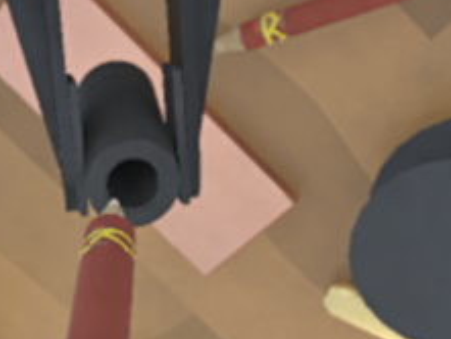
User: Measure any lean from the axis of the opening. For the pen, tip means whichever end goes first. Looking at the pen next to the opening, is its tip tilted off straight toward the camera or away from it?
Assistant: Its tip is tilted off away from the camera.

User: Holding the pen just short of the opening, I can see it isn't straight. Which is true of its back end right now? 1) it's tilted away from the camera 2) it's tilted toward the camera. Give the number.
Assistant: 2

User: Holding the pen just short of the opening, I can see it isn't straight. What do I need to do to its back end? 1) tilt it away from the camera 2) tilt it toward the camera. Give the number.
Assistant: 1

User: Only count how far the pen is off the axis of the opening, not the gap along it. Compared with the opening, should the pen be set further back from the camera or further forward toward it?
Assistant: Further back

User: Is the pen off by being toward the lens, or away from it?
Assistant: Toward the lens, 1.9 mm.

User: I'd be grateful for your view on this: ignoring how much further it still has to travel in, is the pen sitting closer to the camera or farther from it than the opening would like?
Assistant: closer

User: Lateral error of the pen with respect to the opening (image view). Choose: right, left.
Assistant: Left

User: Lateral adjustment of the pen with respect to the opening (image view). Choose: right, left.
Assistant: Right

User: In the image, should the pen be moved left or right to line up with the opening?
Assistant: Right

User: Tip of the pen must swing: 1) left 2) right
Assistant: 1
